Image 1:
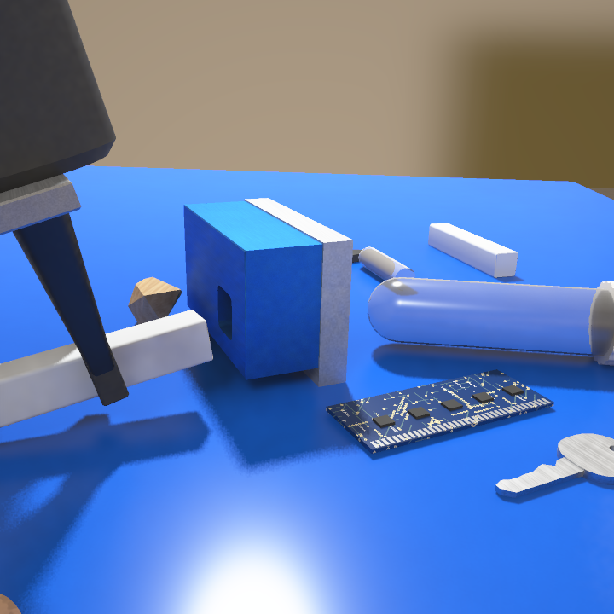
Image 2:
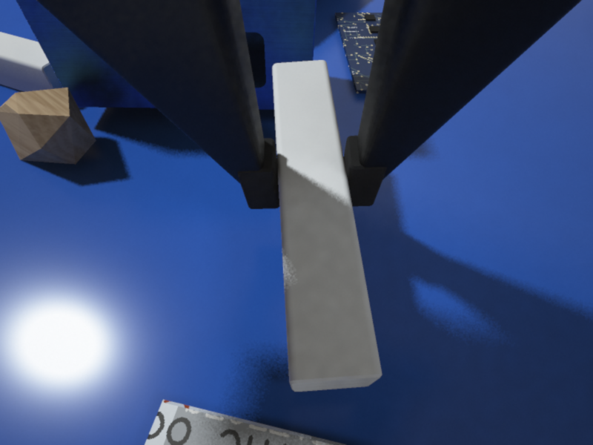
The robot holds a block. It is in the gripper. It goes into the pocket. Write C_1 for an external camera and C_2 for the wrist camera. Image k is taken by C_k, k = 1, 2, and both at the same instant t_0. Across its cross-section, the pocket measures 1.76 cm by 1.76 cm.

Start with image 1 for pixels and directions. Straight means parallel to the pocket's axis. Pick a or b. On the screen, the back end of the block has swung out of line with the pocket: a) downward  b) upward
a
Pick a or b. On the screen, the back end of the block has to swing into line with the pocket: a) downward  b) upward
b
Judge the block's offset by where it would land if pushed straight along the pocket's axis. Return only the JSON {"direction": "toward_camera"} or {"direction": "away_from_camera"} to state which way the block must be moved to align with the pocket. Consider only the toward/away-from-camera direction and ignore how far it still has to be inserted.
{"direction": "away_from_camera"}
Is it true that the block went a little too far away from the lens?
No
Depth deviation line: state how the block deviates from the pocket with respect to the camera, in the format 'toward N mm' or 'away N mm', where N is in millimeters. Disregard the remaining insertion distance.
toward 18.3 mm
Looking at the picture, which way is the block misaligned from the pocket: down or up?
Down
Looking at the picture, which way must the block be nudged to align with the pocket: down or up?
Up
